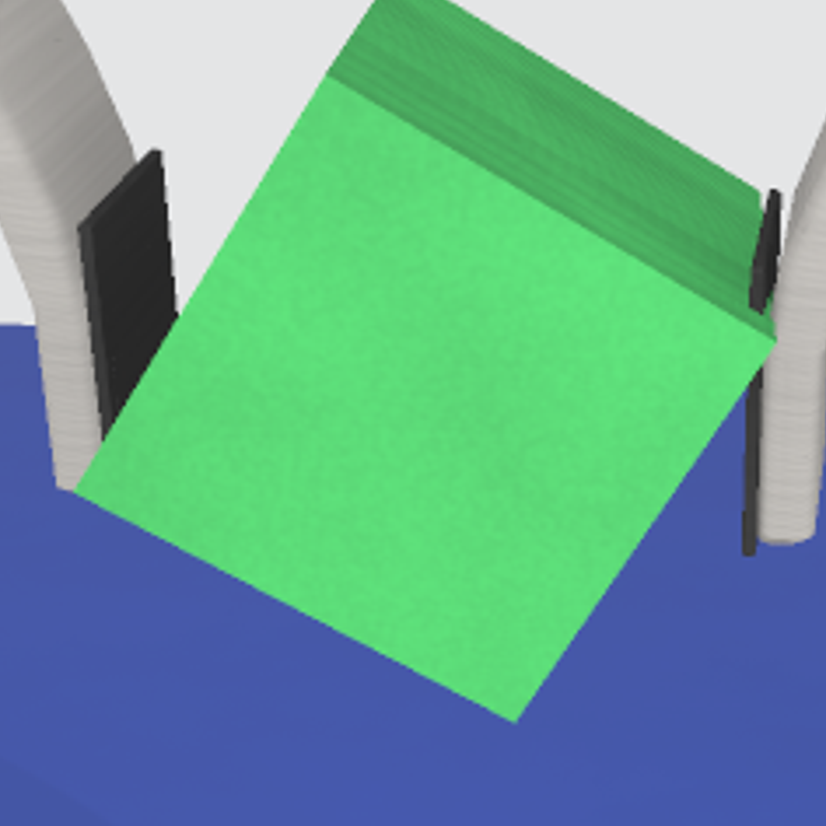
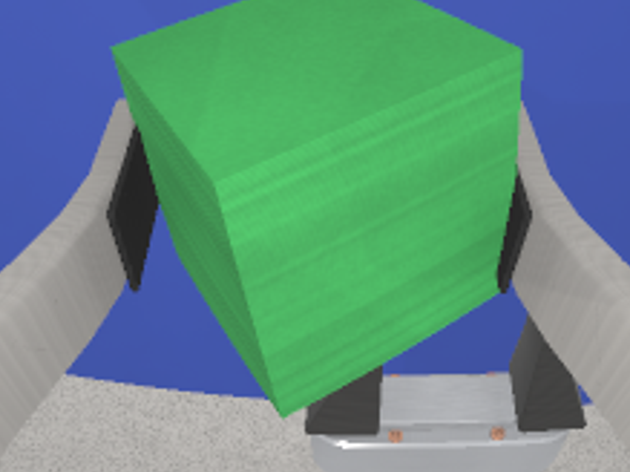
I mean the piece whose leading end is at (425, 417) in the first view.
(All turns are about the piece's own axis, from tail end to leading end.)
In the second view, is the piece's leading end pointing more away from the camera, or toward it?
away
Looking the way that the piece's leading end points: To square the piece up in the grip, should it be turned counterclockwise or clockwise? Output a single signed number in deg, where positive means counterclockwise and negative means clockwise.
-31
